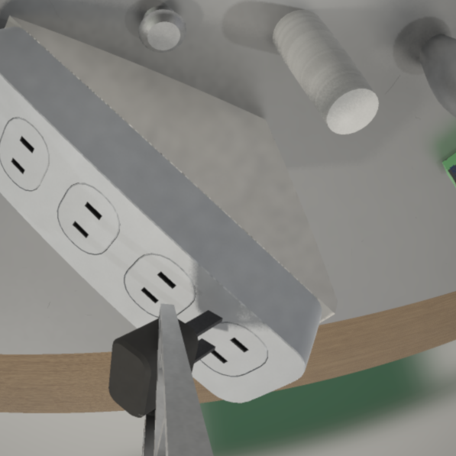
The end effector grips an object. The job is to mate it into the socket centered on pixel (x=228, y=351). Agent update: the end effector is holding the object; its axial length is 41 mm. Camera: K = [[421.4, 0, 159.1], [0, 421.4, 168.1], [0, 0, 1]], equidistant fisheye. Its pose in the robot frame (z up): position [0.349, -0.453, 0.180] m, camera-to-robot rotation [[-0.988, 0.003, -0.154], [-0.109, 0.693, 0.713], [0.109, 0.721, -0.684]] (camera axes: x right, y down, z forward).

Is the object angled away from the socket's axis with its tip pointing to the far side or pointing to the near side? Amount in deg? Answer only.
8 deg to the far side

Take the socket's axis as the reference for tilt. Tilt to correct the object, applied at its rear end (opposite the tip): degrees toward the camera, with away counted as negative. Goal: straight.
-8°

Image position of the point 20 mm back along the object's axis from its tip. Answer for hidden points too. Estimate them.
[174, 353]

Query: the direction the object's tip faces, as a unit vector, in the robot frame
[-0.79, 0.36, -0.50]

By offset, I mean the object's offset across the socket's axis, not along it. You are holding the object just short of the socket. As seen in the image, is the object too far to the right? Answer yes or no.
No

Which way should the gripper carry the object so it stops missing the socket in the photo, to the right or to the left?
It should carry it to the right.

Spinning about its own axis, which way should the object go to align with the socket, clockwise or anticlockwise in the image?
It should go clockwise.

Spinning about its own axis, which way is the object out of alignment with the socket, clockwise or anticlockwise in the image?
It's out anticlockwise.

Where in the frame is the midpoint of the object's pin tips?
[212, 329]

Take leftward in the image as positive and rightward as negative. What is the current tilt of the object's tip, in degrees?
-18°

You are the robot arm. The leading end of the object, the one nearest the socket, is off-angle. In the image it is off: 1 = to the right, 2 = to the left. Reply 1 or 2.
1

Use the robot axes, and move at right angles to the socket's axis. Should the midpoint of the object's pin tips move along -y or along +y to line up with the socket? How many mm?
11.8 mm +y

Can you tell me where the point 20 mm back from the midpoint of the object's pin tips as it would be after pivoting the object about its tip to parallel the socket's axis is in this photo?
[187, 369]

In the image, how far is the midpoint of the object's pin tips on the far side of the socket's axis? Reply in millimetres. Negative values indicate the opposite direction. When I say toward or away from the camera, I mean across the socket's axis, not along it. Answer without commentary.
-12.6

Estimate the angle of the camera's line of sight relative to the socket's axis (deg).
51

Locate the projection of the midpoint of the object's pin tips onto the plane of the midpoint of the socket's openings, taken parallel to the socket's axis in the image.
[217, 320]

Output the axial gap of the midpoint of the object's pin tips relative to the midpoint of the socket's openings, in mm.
5.1

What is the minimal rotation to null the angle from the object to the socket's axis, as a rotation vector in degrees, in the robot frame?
[-9, -18, 1]

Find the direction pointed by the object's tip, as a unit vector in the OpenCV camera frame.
[0.69, -0.11, 0.72]

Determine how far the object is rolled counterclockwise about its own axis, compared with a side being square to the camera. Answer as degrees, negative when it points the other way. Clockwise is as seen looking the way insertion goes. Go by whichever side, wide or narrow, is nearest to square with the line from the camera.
35
